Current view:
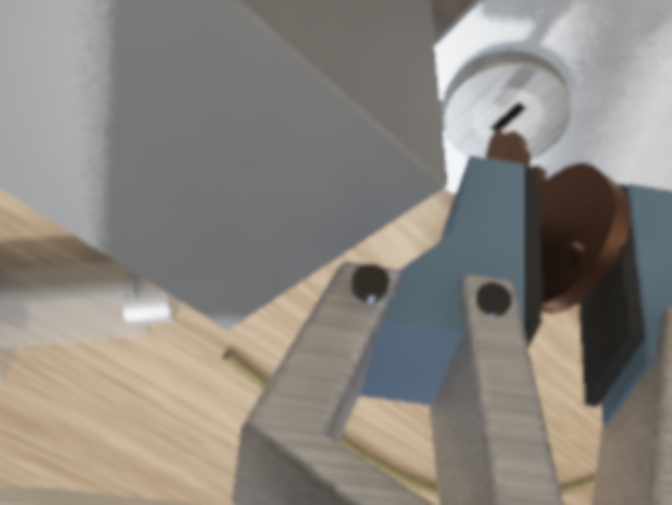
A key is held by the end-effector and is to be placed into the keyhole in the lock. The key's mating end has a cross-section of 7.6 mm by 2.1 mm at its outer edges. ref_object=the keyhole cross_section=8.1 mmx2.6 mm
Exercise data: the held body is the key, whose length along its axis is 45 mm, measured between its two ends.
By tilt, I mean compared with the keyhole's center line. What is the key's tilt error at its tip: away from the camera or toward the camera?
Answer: The tip is off by 10° away from the camera.
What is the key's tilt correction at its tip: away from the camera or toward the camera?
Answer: The tip needs 10° toward the camera.
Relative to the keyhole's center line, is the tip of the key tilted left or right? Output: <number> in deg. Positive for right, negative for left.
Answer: -12
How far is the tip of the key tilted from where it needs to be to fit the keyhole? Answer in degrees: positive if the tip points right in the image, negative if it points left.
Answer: -12°
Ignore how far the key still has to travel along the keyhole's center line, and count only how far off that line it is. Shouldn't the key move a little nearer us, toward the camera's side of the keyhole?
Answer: No
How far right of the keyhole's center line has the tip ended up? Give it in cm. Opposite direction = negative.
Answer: -0.3
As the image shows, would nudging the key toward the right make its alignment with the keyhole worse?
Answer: No
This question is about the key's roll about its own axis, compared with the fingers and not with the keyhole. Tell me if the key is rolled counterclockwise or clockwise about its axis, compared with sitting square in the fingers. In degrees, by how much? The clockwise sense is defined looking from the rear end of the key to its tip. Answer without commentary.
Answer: 28° clockwise
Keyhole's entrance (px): (508, 117)
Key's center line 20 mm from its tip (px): (533, 188)
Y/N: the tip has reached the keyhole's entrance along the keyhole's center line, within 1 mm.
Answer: No
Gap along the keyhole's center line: 0.6 cm
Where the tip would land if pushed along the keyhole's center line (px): (494, 116)
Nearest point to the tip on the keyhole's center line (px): (511, 136)
